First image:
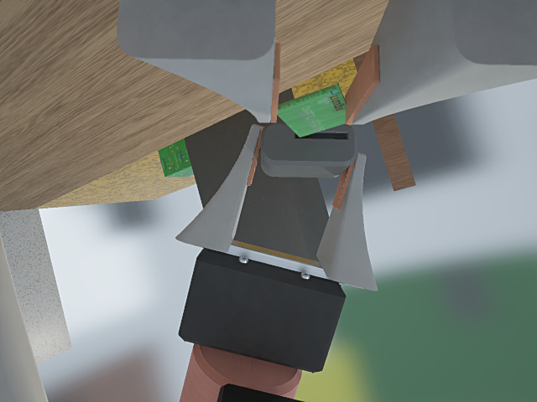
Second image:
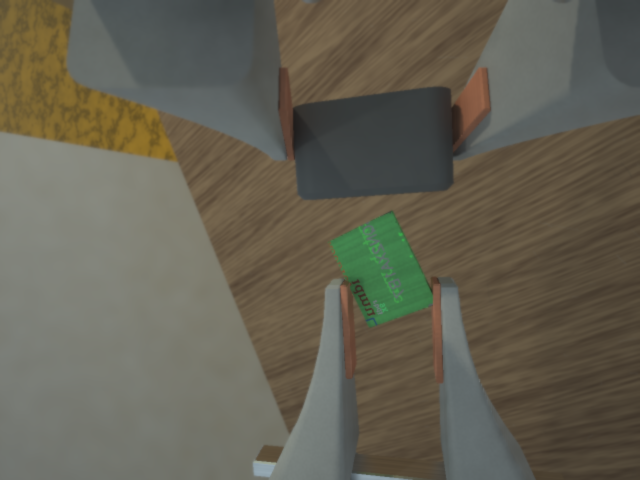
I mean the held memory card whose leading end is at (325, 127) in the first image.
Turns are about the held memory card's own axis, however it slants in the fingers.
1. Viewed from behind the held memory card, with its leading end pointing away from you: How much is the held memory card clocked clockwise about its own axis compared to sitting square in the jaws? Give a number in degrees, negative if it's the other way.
-11
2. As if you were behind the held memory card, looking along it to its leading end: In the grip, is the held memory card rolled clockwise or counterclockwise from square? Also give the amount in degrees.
11° counterclockwise
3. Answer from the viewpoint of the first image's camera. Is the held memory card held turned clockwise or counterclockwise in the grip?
counterclockwise
